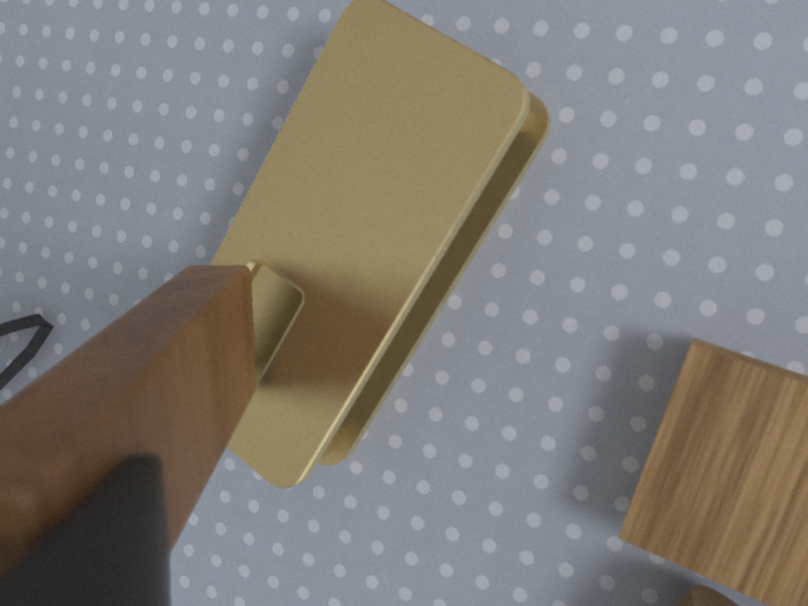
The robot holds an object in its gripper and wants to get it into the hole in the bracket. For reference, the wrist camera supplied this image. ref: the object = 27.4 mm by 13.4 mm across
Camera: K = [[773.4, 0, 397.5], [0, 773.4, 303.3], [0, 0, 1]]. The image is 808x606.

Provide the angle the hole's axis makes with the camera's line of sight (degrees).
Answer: 33 deg

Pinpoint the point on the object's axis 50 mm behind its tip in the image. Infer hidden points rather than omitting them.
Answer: (141, 428)

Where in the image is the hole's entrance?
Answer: (248, 332)

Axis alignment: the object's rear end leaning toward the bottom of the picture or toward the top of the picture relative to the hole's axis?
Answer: down

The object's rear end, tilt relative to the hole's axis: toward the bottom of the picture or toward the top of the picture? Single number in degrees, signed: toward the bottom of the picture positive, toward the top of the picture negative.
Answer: +15

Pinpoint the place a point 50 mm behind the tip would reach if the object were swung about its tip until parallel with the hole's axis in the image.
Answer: (20, 353)

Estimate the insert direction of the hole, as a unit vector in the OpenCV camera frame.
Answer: [0.38, -0.04, 0.93]

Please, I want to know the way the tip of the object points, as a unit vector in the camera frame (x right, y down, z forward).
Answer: [0.01, -0.25, 0.97]

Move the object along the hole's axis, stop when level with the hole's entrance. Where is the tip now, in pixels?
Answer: (241, 327)

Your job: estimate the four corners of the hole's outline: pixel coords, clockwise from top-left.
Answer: (254, 259), (303, 295), (242, 404), (196, 366)

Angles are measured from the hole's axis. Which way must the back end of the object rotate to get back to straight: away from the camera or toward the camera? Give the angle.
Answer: Away from the camera, 20°

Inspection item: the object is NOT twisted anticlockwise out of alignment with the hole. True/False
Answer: False

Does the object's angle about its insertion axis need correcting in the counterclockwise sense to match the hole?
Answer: No.

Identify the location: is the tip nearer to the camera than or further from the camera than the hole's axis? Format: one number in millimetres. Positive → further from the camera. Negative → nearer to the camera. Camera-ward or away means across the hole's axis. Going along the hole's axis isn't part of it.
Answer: +2

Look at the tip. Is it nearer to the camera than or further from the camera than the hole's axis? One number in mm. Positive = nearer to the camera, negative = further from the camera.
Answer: -2
